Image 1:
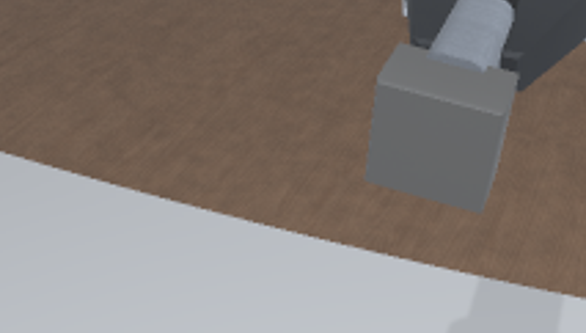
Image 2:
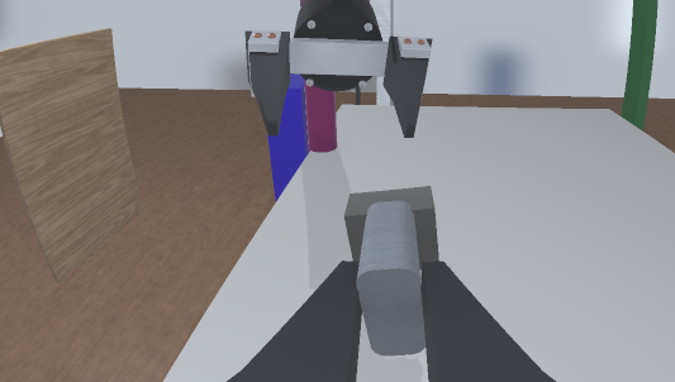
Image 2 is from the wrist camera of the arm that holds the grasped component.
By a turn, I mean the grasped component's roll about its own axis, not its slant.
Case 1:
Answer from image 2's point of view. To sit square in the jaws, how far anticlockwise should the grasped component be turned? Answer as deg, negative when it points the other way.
-6.8
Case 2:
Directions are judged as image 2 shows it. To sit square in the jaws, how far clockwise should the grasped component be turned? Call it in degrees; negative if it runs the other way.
6.8
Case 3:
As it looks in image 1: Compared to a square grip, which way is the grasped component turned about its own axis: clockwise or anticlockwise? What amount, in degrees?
6.8 degrees clockwise
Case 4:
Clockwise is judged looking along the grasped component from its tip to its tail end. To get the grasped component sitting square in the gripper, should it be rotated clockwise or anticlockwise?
Anticlockwise
